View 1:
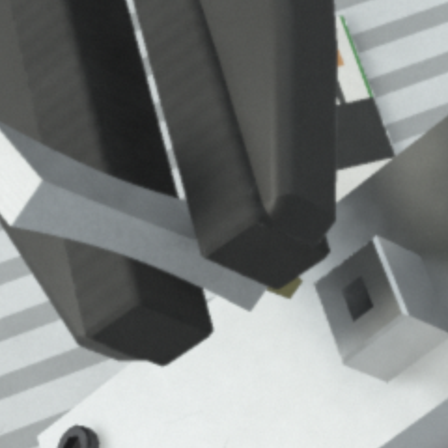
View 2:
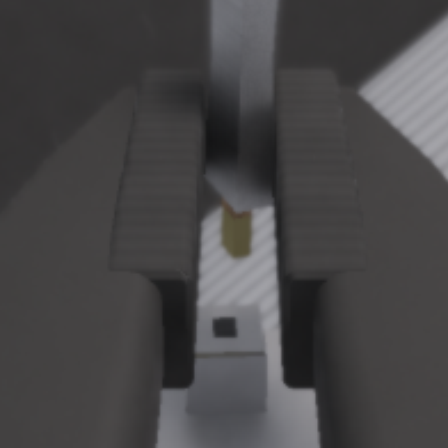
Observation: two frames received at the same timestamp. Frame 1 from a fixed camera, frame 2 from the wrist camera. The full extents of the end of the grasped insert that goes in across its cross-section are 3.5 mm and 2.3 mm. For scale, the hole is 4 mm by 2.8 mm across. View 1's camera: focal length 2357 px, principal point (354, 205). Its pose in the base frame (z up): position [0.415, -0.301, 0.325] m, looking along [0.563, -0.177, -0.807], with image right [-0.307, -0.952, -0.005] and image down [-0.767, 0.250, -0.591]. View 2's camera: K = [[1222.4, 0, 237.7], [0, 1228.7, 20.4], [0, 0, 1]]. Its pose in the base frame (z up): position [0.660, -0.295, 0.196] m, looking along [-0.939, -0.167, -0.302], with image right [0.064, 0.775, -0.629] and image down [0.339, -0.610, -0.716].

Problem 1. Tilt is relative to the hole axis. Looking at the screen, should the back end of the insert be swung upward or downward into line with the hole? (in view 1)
upward
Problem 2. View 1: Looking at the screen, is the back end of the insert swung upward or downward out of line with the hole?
downward
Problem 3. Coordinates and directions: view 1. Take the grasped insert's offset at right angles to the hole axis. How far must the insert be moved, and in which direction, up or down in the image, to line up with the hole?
1.1 mm up
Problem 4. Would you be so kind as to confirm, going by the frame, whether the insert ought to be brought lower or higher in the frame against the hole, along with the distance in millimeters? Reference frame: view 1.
Higher, 1.1 mm
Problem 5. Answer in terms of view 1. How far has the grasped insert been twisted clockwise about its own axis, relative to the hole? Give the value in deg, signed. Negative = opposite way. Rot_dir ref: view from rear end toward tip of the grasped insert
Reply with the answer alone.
-19
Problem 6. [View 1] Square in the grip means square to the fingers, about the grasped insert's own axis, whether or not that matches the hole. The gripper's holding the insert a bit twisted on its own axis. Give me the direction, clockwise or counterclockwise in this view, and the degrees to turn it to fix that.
Clockwise, 23°
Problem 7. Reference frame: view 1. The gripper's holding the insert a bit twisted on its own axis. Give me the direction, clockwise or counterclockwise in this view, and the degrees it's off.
Counterclockwise, 23°
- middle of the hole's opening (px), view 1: (357, 298)
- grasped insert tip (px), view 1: (287, 280)
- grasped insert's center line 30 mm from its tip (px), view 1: (69, 196)
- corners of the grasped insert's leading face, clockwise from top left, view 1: (285, 260), (304, 281), (290, 299), (271, 279)
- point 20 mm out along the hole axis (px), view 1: (227, 241)
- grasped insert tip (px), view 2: (235, 250)
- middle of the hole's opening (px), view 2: (224, 327)
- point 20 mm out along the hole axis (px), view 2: (225, 169)
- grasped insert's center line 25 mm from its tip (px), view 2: (241, 38)
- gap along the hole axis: 9.8 mm
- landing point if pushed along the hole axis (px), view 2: (235, 326)
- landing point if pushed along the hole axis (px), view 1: (349, 306)
